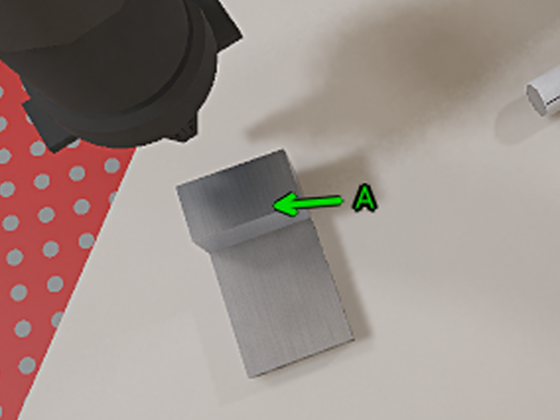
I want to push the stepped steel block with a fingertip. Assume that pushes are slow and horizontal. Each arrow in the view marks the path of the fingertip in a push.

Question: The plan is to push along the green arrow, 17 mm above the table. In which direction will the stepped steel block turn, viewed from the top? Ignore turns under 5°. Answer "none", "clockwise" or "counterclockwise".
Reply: counterclockwise
